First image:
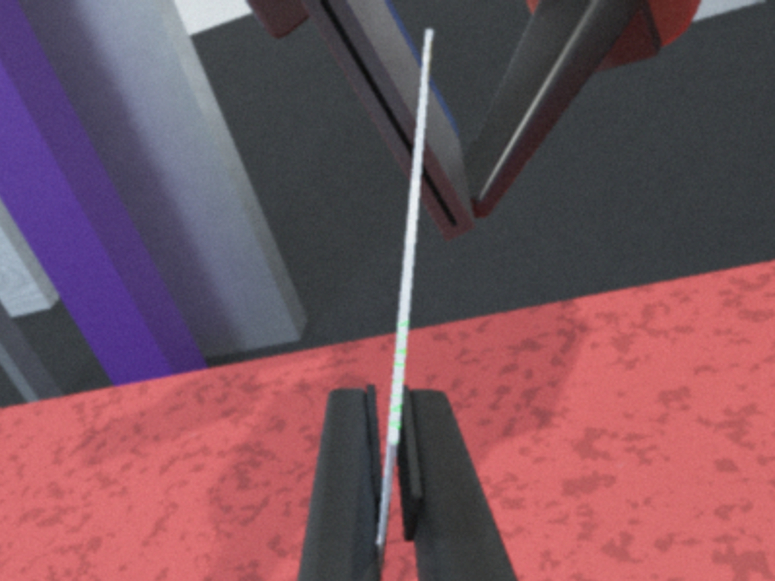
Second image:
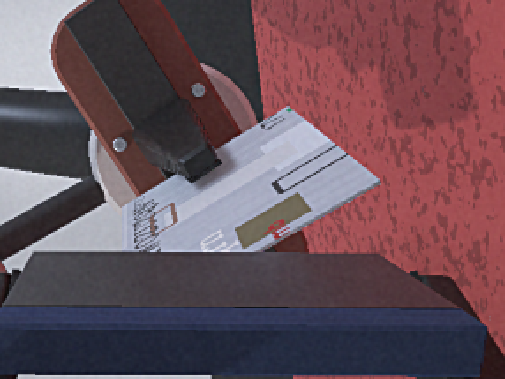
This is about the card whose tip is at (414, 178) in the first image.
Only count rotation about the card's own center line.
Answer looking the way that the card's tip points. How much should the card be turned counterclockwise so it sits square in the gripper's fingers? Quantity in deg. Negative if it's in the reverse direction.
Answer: -2.3

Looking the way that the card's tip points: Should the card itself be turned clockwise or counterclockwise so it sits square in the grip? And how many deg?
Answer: Clockwise, 2.3°

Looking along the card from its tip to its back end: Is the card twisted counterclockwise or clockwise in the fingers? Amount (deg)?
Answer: Clockwise, 2.3°

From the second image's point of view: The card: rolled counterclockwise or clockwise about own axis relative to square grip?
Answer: Clockwise
